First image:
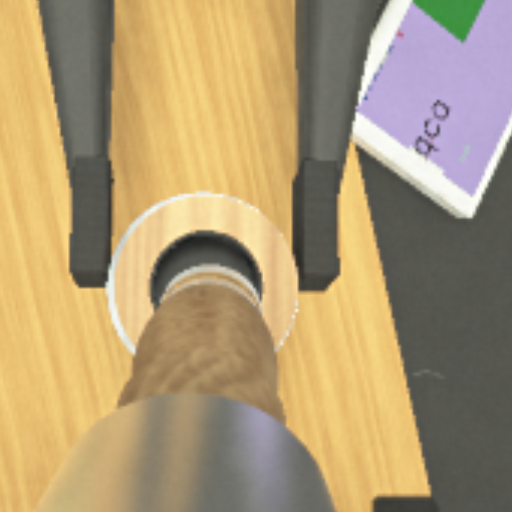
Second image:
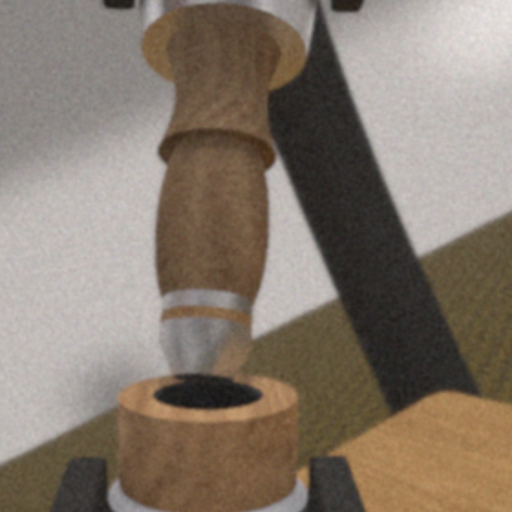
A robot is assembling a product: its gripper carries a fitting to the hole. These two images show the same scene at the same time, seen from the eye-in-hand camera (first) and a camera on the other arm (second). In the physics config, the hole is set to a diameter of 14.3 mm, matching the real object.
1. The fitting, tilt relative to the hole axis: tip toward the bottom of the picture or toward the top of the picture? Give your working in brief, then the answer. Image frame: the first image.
Tip at [211, 298]
30 mm back along its center line: [201, 406]
If it were straight, that would be at [221, 297]
The difference has a component of 110.2 px toward the bottom of the picture
At about 9.25 px/mm, that's 110.2 / 9.25 = 11.9 mm
Its back end leans asin(11.9 / 30) = 23° that way, so its tip points toward the top of the picture
Answer: Up
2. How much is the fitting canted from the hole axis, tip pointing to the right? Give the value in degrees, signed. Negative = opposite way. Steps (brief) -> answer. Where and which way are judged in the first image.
Tip at [211, 298]
30 mm back along its center line: [201, 406]
If it were straight, that would be at [221, 297]
The difference has a component of 19.4 px to the left
At about 9.12 px/mm, that's 19.4 / 9.12 = 2.1 mm
Its back end leans asin(2.1 / 30) = 4° that way, so its tip points to the right
Answer: 4
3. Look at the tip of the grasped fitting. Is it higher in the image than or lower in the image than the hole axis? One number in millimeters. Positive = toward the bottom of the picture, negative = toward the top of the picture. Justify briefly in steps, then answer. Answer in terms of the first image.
Tip at [211, 298], hole at [206, 287]
Gap along the axis ≈ 1.8 mm
Pushed straight in, it lands at [211, 298]
Its miss has a component of 10.9 px toward the bottom of the picture
Scale that way ≈ 7.54 px/mm
Offset = 10.9 / 7.54 = 1.4 mm
Answer: 1.4
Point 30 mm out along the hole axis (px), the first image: [214, 284]
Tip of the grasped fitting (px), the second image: [202, 378]
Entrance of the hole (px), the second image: [208, 394]
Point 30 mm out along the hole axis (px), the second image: [207, 176]
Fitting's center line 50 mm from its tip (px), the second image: [222, 66]
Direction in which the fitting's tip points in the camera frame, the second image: [-0.06, 0.95, -0.31]
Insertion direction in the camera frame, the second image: [0.00, 1.00, 0.10]
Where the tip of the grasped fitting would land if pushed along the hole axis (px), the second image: [202, 391]
